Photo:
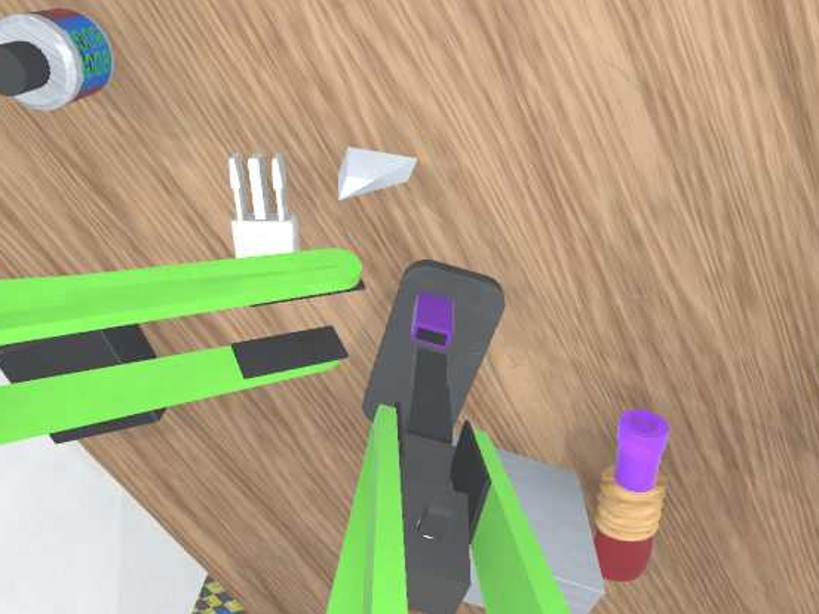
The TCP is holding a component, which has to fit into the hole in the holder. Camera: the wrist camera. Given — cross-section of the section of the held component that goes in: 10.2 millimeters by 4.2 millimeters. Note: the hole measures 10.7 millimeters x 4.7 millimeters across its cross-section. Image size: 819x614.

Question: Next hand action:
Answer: It's lined up and straight, so slide it straight in.
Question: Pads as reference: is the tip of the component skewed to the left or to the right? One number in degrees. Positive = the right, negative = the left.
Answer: 0
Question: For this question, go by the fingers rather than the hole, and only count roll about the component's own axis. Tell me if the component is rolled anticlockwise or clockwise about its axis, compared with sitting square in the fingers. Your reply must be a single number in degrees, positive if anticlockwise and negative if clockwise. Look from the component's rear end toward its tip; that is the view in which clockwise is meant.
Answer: 0
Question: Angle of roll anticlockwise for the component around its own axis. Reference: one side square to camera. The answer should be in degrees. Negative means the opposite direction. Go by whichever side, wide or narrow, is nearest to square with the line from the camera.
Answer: -15
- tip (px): [430, 355]
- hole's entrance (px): [431, 336]
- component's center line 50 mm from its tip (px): [424, 464]
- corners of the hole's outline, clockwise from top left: [418, 326], [448, 335], [444, 346], [414, 338]
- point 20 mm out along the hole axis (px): [429, 370]
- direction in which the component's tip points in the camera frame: [0.09, -0.49, 0.87]
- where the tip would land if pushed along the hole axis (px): [431, 337]
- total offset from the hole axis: 0.3 mm
